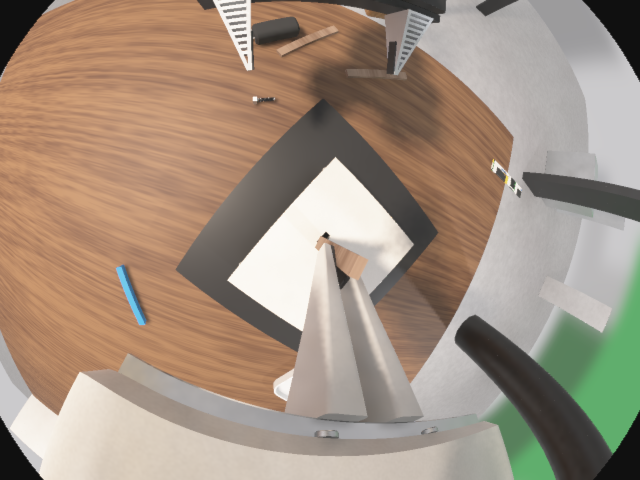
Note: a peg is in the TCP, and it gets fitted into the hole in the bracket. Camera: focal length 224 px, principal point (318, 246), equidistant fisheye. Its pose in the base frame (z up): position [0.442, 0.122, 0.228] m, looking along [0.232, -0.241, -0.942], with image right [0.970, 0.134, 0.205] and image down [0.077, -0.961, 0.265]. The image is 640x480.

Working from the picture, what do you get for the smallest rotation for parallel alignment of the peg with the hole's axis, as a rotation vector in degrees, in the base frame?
[7, 1, 0]
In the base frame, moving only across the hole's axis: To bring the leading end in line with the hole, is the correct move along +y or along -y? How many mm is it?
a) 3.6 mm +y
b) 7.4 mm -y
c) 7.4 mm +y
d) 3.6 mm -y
a
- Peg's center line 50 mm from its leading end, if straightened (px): (339, 266)
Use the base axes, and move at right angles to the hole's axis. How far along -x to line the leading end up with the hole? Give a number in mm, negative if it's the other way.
-2.4
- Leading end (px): (320, 243)
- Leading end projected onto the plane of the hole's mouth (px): (320, 242)
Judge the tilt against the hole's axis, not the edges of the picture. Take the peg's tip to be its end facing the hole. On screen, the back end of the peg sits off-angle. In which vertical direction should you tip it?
Down
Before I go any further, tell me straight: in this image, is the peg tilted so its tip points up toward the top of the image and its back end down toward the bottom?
No
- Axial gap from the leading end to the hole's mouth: 0.8 mm
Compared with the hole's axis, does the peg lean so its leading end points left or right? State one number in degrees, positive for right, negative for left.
0
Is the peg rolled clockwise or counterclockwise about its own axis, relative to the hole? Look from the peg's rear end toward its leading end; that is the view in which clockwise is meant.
Counterclockwise
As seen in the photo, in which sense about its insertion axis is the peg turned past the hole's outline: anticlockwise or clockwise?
anticlockwise
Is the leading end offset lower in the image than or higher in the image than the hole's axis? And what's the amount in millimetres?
Lower, 3.2 mm
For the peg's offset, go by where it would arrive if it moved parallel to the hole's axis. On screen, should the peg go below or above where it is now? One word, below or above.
above
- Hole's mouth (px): (323, 238)
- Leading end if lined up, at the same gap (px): (324, 238)
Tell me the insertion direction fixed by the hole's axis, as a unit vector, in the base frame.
[0.00, 0.00, -1.00]
